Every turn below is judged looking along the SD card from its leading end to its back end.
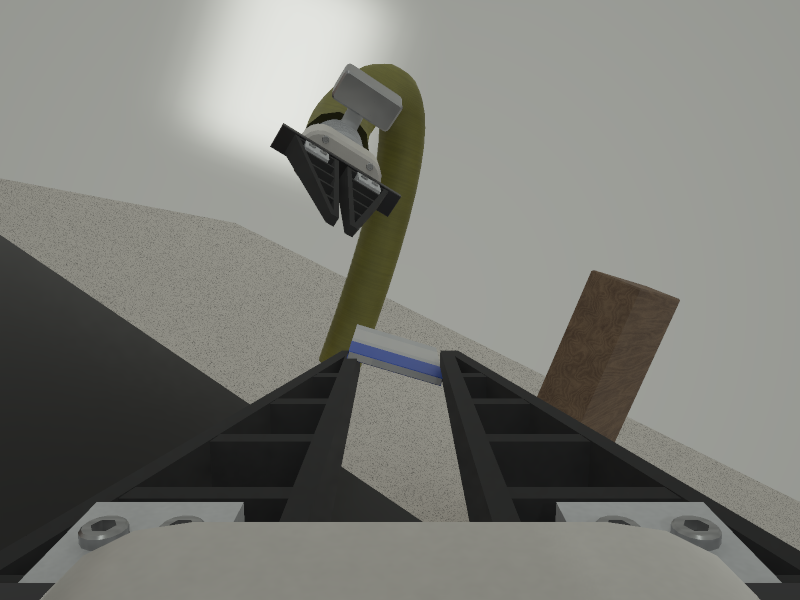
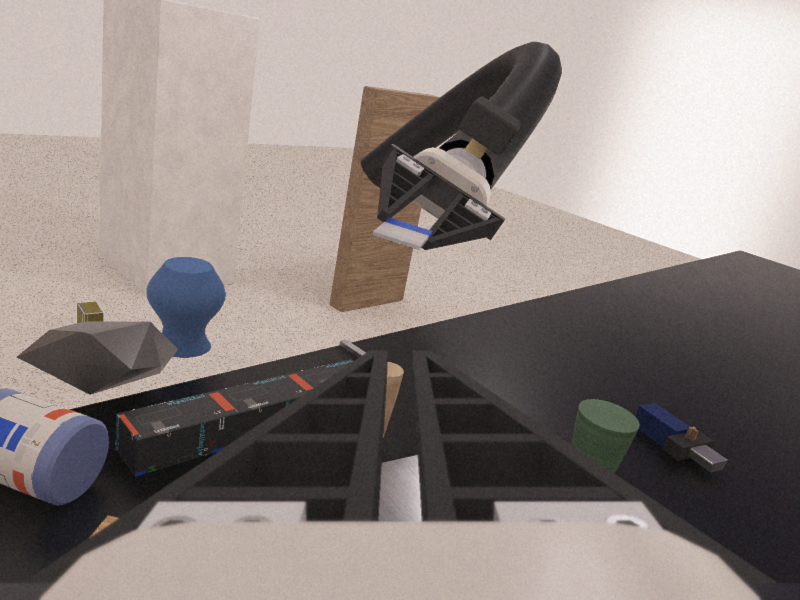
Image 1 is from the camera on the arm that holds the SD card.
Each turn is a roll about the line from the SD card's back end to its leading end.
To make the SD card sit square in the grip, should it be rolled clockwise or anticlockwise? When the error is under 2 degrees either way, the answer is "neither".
Clockwise
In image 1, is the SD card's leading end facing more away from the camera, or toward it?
Away
